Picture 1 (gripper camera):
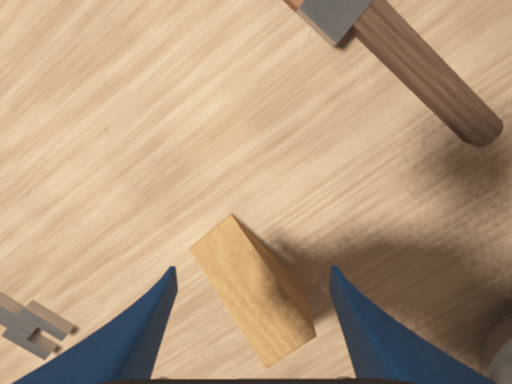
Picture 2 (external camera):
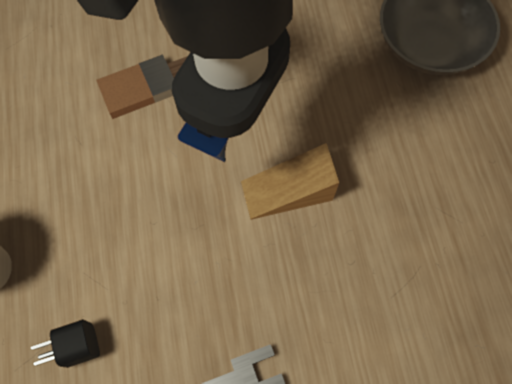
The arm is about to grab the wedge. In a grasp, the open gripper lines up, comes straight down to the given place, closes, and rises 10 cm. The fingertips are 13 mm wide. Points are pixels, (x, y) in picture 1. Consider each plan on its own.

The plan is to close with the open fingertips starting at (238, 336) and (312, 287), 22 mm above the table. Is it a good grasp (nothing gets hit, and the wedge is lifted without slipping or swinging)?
Yes

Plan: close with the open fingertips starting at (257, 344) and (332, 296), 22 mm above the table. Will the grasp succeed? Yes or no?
Yes

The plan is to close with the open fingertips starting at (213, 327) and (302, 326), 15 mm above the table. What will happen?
It slips out of the fingers as they lift.

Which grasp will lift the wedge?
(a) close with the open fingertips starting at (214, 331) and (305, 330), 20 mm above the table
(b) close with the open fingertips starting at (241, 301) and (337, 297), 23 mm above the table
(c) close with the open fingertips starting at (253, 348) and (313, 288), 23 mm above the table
(c)

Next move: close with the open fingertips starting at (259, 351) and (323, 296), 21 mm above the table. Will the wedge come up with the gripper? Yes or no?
Yes

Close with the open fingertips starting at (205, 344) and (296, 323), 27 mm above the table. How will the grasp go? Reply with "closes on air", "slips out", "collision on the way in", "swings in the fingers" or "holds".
collision on the way in

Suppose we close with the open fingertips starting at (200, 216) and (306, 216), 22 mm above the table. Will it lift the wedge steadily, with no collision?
No

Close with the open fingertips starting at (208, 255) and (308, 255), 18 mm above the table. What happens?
It slips out of the fingers as they lift.

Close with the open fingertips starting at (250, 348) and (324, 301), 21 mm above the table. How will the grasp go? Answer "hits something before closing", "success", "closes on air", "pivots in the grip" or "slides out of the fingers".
success
